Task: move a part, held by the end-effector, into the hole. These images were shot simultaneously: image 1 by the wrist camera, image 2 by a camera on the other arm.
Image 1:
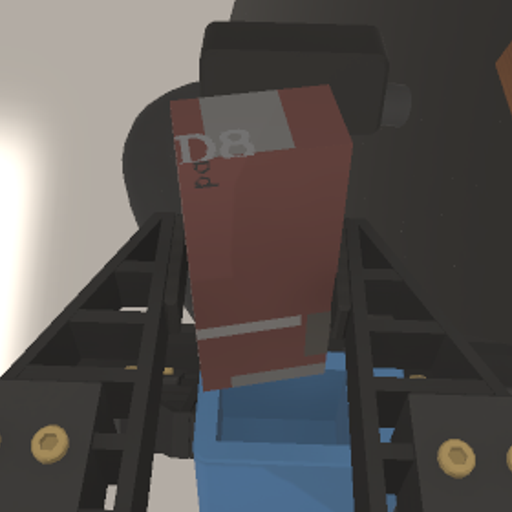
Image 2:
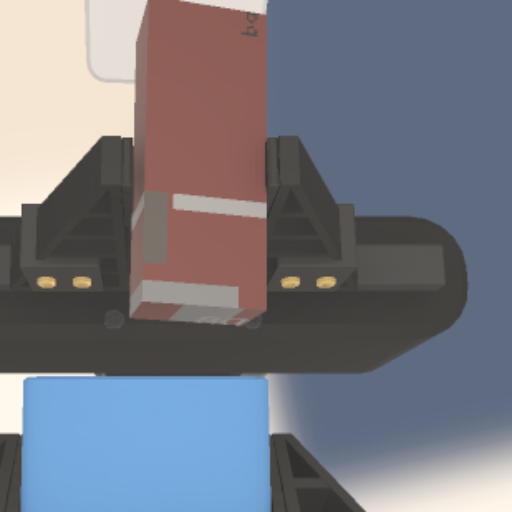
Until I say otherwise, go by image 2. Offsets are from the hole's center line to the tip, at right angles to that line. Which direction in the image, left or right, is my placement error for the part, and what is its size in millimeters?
Right, 5.2 mm
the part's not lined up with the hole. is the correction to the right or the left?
to the left
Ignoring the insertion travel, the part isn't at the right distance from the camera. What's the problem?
It's too close to the camera.
